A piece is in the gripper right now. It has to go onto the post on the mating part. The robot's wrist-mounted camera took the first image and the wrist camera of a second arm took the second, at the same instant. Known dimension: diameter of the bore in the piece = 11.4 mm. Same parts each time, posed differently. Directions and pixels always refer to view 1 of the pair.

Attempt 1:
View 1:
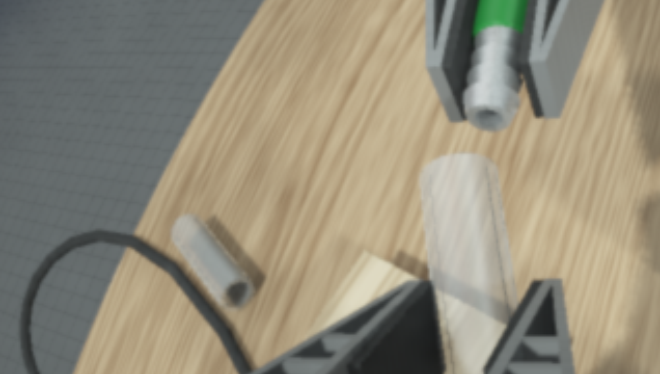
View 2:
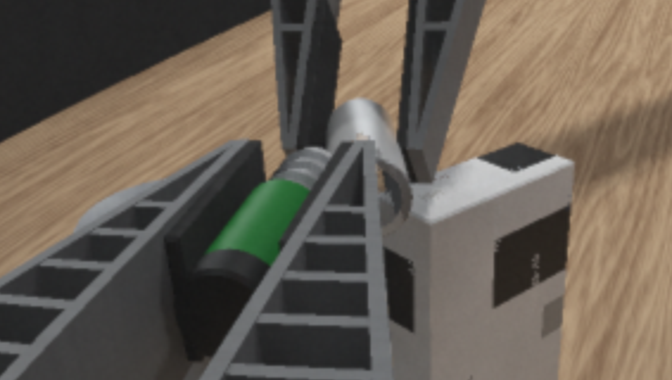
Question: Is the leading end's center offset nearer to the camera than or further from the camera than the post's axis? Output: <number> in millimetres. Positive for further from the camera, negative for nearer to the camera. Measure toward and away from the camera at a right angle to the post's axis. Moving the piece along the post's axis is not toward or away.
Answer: 9.5
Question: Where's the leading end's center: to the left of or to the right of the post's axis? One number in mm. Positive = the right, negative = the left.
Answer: -4.0

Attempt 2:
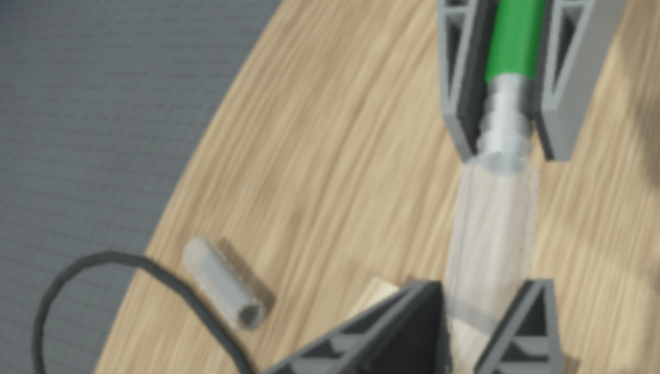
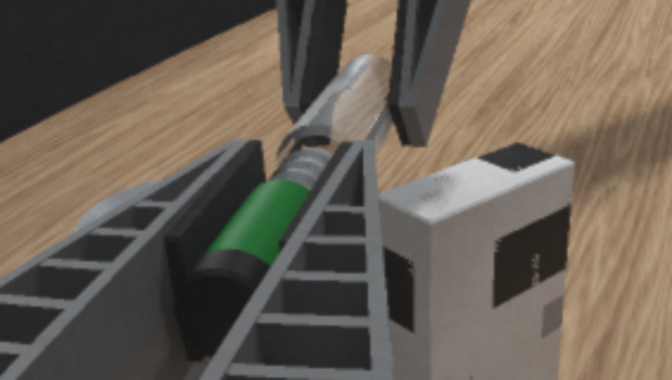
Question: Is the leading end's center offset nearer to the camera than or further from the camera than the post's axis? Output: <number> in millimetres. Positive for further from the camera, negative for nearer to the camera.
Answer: 0.0
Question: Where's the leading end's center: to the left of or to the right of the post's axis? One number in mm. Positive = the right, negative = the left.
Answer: 0.0

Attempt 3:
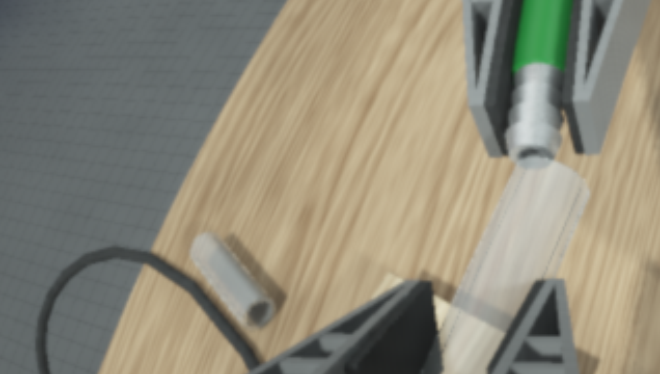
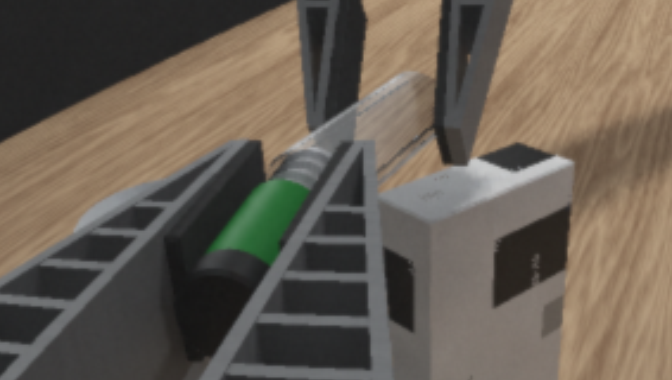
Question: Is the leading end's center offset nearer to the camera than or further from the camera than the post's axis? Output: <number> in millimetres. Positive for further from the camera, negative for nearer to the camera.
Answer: 3.9
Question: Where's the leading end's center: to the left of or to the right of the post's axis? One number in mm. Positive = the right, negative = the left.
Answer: 4.5

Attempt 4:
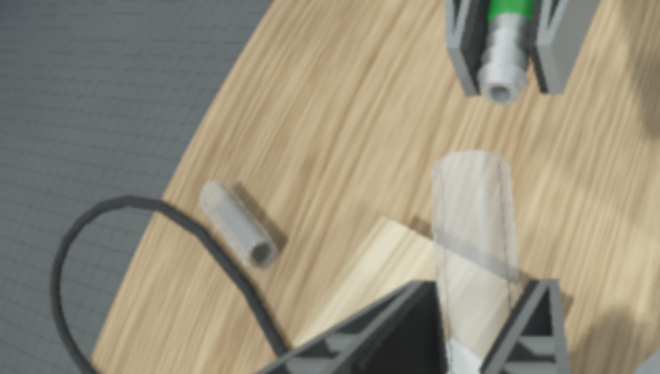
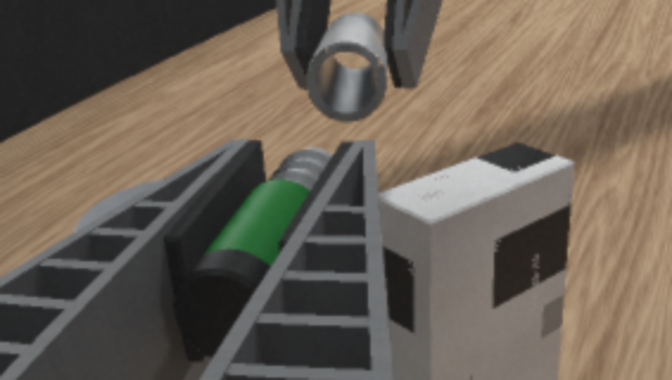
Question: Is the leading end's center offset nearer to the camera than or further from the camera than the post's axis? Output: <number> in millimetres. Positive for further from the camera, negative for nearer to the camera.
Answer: -7.7
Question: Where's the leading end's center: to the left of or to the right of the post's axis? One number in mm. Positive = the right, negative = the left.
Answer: -3.2
